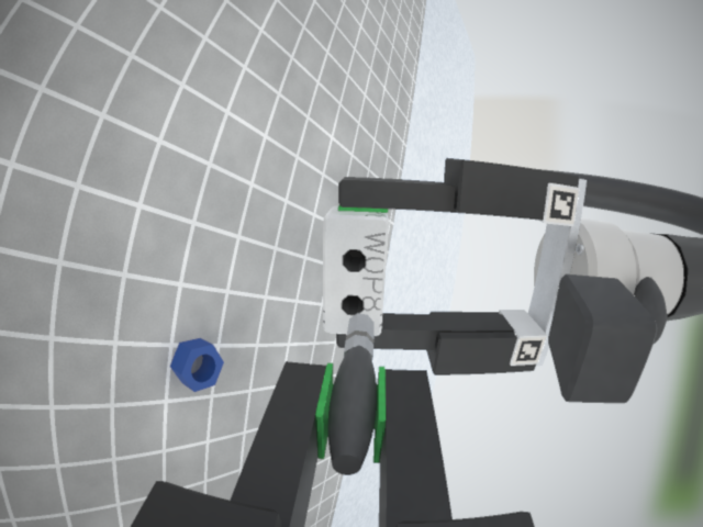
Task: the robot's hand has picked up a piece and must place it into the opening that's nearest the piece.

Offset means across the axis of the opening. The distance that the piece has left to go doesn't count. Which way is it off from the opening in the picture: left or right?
Right
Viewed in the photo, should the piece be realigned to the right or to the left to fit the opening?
Left
